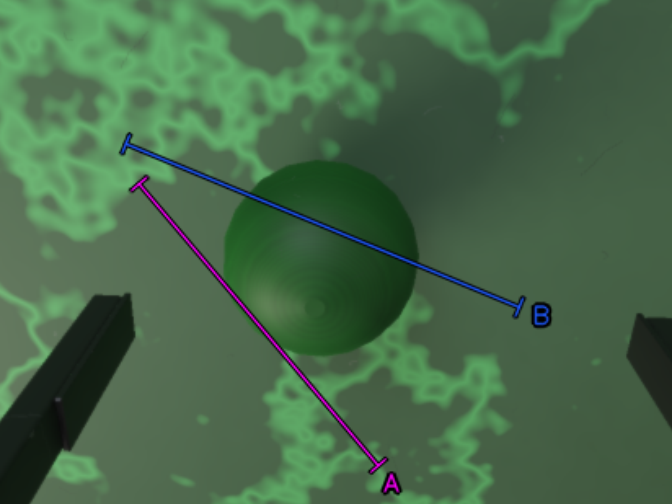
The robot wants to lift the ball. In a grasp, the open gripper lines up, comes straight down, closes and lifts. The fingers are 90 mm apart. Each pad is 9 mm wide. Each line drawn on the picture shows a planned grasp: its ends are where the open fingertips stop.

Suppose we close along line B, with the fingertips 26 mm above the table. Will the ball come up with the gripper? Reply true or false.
true
